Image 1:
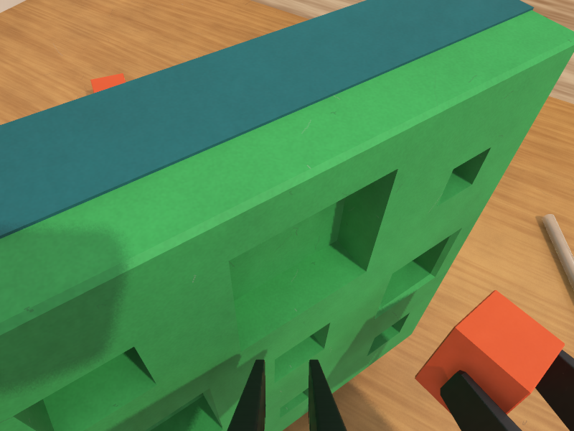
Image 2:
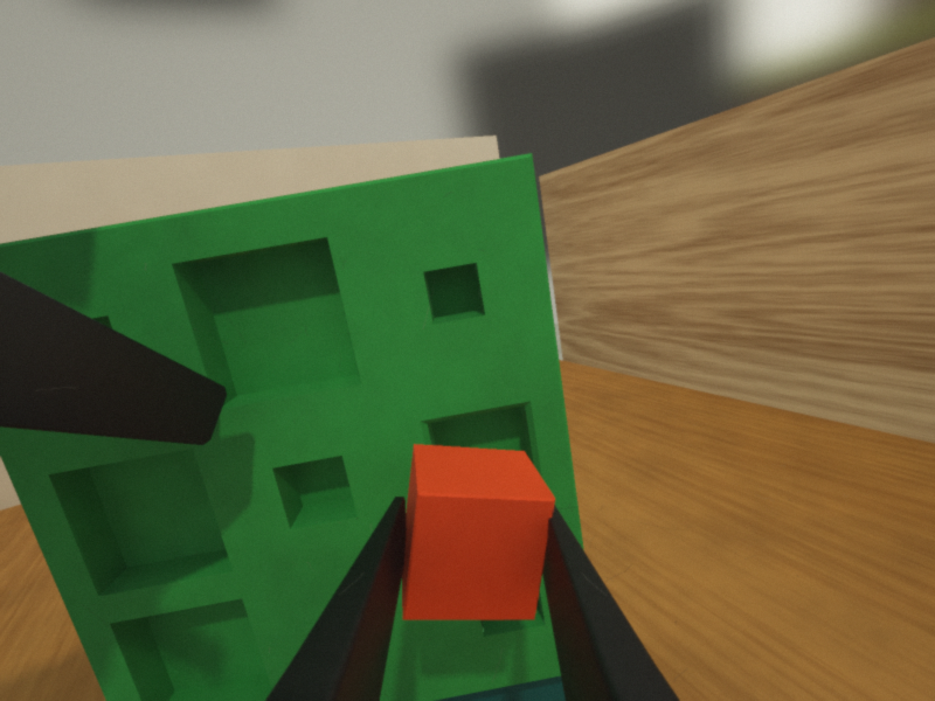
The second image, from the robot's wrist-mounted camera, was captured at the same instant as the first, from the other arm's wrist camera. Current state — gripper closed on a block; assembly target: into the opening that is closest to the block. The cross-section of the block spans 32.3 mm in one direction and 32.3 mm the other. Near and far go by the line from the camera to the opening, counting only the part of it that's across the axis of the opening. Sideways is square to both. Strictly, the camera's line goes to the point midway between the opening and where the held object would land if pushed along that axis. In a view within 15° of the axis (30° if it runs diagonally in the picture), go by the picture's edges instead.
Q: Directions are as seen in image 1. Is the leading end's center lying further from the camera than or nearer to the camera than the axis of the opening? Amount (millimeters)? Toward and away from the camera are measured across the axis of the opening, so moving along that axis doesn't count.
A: Nearer, 7 mm

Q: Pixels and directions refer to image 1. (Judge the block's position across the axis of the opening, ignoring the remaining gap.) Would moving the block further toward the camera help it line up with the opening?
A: No

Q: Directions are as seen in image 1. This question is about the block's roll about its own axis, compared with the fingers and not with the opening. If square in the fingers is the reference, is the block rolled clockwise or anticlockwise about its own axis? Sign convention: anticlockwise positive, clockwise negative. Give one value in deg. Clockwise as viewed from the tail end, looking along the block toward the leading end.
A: -7.6

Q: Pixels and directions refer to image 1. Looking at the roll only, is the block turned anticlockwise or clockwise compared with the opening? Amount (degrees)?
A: Clockwise, 17.3°

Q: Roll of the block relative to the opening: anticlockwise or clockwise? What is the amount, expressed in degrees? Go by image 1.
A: Clockwise, 17.3°

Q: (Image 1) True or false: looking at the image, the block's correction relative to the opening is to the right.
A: True

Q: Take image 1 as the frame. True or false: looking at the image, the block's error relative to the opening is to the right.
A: False

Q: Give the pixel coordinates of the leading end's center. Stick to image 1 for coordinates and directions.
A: [454, 333]

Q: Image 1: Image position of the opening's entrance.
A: [416, 275]

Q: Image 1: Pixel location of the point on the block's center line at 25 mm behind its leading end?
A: [512, 384]

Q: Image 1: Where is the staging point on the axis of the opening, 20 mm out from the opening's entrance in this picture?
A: [452, 311]

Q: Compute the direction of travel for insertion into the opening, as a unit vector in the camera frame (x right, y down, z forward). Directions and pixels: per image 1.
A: [-0.57, -0.65, 0.50]

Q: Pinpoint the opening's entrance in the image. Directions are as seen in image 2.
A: [484, 462]

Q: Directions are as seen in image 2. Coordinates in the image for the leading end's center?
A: [462, 498]

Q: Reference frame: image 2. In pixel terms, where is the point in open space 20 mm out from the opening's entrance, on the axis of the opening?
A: [490, 491]

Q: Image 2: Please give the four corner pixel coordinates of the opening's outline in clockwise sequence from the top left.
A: [426, 425], [525, 407], [539, 496], [445, 514]

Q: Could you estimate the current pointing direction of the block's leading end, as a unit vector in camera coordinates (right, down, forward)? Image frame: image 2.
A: [-0.15, -0.19, 0.97]

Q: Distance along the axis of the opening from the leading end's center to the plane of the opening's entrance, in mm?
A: 27 mm

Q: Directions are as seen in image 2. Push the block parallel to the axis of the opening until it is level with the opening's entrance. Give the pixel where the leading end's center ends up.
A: [459, 457]

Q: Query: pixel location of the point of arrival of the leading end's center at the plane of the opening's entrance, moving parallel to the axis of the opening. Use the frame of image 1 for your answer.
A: [403, 281]
